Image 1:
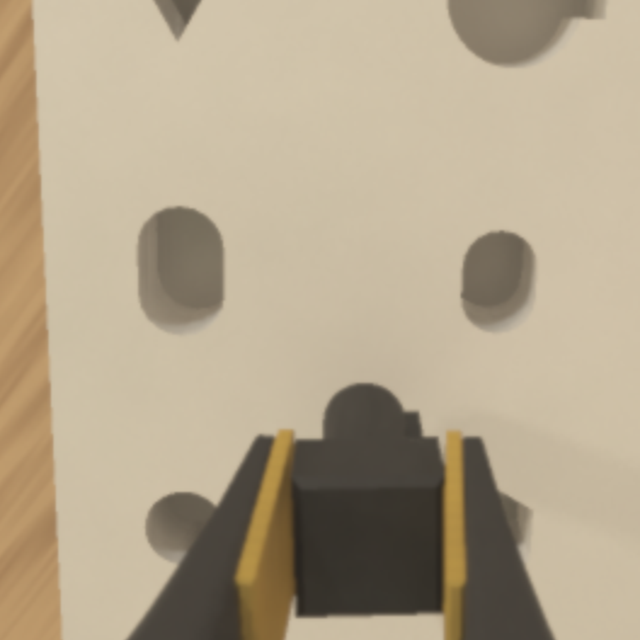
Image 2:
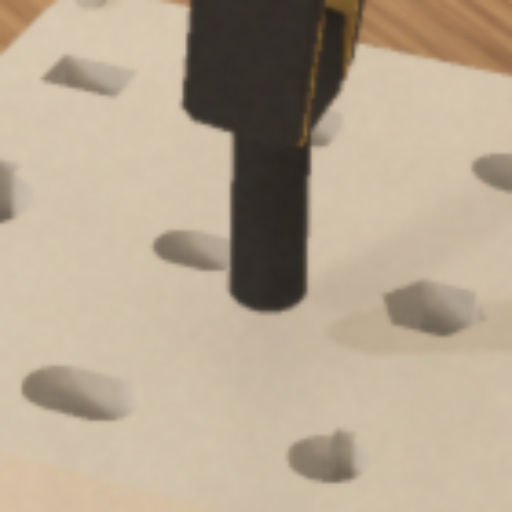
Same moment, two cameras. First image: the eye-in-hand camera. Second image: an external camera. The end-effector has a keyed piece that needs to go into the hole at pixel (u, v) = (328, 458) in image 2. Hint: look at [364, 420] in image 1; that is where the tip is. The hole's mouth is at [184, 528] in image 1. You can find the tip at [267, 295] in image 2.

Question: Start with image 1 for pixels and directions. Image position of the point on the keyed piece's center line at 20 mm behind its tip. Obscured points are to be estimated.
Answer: [366, 471]

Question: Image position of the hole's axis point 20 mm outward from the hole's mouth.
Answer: [162, 590]

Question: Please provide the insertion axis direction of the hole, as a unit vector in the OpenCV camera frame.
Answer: [-0.05, -0.29, 0.95]

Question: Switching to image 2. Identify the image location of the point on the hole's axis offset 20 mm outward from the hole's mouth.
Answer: [333, 332]

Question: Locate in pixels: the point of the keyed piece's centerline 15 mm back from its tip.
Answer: [269, 203]

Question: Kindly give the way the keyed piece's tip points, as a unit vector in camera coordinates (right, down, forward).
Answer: [0.02, 0.92, 0.38]

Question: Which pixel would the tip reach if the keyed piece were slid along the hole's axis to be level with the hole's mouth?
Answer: [266, 336]

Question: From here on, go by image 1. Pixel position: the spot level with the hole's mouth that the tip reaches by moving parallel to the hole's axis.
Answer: [364, 405]

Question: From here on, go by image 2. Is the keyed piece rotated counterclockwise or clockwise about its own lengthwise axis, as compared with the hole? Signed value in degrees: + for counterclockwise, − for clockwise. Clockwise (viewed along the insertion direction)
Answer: 2.3

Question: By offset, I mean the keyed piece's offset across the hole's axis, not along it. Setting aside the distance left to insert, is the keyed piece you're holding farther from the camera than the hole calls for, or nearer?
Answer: Farther

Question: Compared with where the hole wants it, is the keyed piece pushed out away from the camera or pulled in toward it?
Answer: Pushed out

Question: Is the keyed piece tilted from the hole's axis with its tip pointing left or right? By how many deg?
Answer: 0.3° right

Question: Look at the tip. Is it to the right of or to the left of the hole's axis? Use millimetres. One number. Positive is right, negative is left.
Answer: -9.2

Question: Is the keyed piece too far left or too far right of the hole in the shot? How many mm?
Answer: Left, 9.2 mm

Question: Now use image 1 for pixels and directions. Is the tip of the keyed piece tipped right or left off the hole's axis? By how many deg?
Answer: 0.8° left

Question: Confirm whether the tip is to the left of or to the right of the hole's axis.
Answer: Right

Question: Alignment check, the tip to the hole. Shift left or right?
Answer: Left
